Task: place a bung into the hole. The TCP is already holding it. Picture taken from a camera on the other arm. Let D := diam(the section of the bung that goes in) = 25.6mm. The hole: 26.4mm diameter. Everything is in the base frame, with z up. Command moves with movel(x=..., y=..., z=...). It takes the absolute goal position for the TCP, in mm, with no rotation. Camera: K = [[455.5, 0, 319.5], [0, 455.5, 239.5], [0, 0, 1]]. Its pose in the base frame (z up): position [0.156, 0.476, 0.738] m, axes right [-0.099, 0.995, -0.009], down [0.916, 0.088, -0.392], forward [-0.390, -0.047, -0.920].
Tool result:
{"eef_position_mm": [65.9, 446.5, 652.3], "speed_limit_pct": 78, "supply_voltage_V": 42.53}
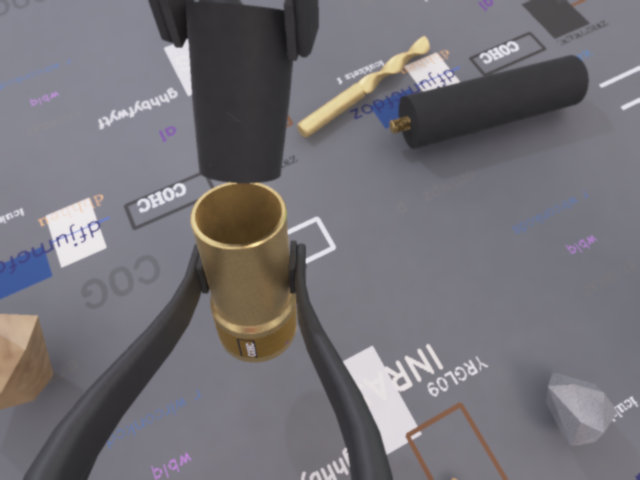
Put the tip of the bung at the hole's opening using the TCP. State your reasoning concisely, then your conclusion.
Now at [65.9, 446.5, 652.3]
Move by [5.9, -1.9, -13.6]
x: 65.9 + 5.9 = 71.8
y: 446.5 - 1.9 = 444.6
z: 652.3 - 13.6 = 638.7
Answer: movel(x=71.8, y=444.6, z=638.7)
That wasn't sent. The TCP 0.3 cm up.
movel(x=65.9, y=446.5, z=655.3)
